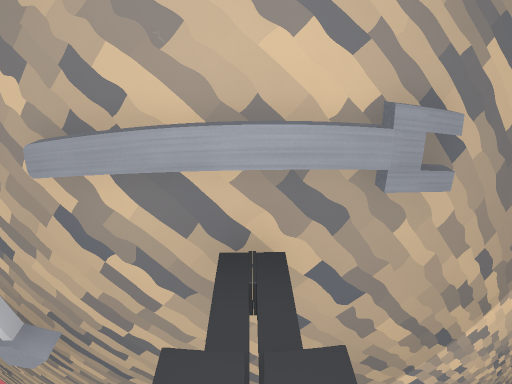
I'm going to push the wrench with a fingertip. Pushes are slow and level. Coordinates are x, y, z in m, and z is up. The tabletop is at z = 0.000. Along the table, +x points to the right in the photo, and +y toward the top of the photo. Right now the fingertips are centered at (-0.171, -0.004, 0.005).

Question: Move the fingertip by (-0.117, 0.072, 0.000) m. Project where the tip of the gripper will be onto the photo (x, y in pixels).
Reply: (7, 126)

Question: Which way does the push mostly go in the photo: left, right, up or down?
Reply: left

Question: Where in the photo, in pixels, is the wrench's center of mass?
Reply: (256, 144)

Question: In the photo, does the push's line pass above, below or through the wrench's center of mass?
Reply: Below it

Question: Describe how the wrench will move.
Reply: It slides, and turns clockwise by about 15° (seen from above).
